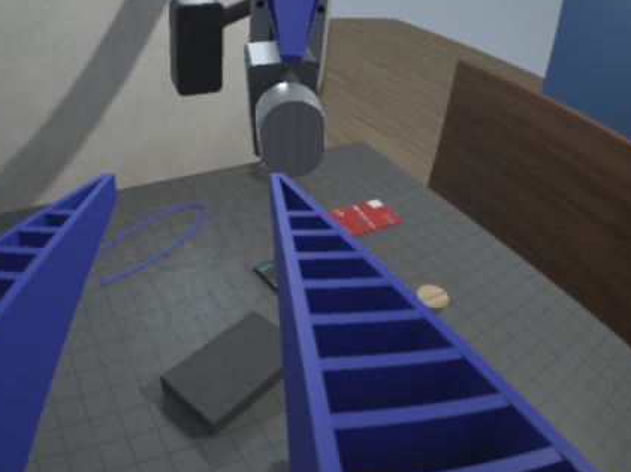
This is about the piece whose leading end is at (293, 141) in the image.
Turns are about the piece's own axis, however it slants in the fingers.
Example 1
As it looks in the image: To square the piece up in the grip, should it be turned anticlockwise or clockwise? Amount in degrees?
6.6 deg clockwise
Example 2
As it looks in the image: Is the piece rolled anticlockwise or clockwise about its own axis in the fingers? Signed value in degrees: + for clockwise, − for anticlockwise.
-6.6
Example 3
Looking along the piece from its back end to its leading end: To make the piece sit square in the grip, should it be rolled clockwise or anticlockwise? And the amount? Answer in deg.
6.6 deg anticlockwise
